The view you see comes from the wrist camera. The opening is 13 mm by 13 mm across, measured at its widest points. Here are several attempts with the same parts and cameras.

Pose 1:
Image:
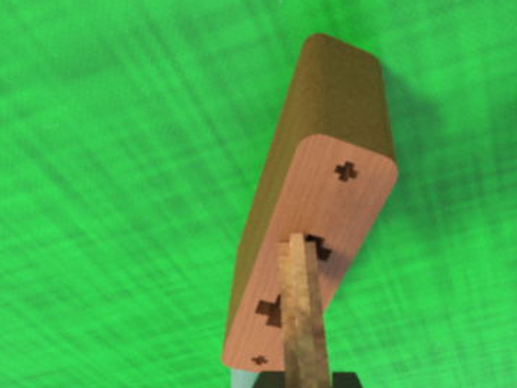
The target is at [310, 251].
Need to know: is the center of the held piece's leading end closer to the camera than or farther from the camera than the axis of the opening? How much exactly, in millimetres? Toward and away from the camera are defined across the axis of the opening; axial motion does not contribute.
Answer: 2 mm closer
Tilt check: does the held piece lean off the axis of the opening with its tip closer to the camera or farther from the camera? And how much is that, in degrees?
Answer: 1° closer
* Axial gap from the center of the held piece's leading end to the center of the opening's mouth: 1 mm

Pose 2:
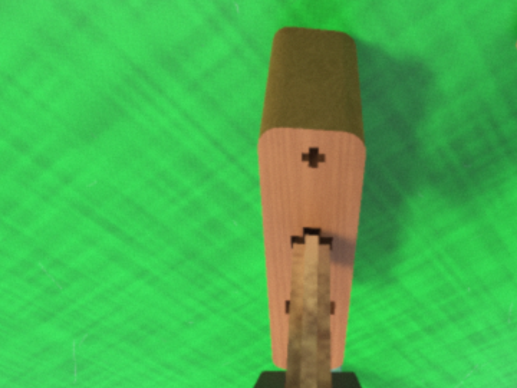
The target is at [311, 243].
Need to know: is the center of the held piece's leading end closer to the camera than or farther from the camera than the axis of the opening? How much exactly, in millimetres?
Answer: 1 mm closer
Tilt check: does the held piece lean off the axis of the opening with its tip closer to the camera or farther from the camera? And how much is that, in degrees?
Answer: 0°
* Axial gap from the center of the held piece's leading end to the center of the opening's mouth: 3 mm

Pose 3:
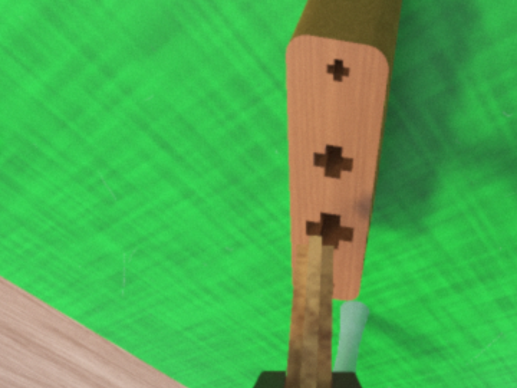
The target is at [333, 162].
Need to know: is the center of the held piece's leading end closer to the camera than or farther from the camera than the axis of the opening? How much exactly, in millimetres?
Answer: 11 mm farther
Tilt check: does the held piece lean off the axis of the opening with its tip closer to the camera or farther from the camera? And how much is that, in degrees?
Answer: 5° farther
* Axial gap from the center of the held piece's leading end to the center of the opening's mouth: 30 mm
